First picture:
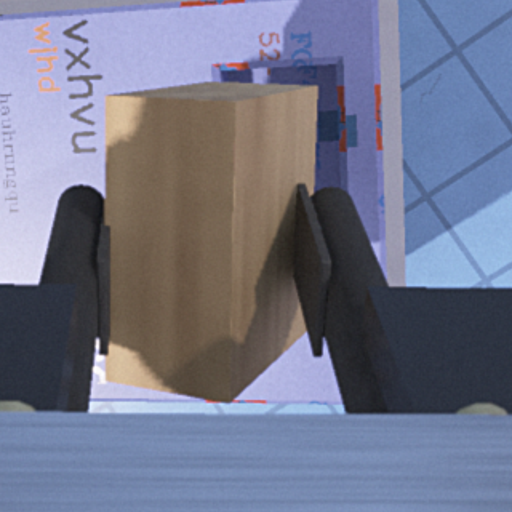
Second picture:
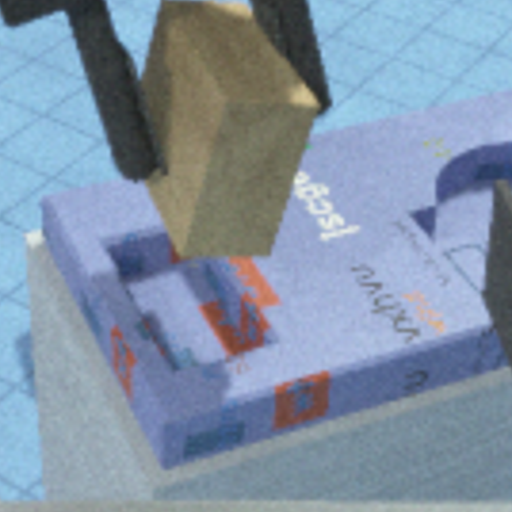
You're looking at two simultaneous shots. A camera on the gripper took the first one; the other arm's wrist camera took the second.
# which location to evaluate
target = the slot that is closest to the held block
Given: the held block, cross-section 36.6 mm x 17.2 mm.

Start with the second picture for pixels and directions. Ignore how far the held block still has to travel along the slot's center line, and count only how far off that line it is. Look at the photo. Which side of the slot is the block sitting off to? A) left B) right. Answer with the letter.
B
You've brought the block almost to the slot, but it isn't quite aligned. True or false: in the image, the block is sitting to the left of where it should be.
False
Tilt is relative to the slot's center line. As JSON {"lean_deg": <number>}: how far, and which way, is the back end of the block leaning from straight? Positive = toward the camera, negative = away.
{"lean_deg": -4}
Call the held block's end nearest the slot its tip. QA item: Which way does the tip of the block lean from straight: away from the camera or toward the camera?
The tip leans 4° toward the camera.
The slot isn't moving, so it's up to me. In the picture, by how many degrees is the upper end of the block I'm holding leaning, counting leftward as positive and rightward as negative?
-13°
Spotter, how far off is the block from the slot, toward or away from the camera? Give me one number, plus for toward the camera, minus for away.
-0.6 mm
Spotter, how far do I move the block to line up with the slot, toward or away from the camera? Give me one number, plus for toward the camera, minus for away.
+0.6 mm
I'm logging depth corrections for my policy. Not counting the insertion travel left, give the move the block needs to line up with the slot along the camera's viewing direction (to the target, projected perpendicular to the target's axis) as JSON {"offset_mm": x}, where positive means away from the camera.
{"offset_mm": -0.6}
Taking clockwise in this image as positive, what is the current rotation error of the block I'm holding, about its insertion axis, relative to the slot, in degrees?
+4°
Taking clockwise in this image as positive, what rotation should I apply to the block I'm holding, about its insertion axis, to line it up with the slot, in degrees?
-4°
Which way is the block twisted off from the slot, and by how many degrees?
Clockwise, 4°
